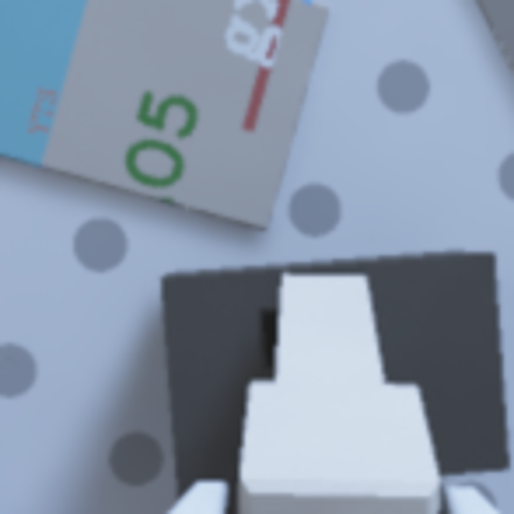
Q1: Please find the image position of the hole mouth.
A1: (305, 337)
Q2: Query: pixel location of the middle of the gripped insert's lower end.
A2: (323, 301)
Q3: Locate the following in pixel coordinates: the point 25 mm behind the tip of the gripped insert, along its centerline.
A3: (326, 354)
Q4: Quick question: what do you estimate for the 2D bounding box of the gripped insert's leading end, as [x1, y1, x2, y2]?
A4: [282, 275, 365, 326]
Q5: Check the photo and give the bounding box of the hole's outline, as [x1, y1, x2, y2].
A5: [261, 306, 349, 367]
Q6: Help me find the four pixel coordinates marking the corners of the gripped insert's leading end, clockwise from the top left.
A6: (283, 275), (365, 277), (363, 326), (282, 325)
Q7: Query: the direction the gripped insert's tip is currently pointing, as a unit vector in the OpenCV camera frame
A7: [0.00, -0.28, 0.96]
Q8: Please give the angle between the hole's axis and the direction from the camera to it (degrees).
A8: 6
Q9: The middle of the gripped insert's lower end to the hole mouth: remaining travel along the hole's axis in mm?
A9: Hard to tell when looking along the axis: probably 0 to 12 mm. A side view would settle it.
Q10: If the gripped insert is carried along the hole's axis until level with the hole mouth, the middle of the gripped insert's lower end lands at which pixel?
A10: (322, 300)
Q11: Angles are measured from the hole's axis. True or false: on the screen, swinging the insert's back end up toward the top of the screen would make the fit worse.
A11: False
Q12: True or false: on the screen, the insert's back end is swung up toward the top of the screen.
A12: False
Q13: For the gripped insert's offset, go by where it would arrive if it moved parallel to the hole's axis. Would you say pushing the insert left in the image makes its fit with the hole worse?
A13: No
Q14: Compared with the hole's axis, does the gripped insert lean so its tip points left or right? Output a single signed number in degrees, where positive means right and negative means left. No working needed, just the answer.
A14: +4
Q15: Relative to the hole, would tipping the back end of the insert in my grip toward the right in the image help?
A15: Yes
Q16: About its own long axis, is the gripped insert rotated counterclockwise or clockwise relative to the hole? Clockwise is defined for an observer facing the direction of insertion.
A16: clockwise
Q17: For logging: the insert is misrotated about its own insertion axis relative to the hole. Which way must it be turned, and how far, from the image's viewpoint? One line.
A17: counterclockwise 5 degrees
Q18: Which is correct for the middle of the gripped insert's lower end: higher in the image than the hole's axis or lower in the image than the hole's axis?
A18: higher
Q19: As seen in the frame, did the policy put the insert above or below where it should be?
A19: Above
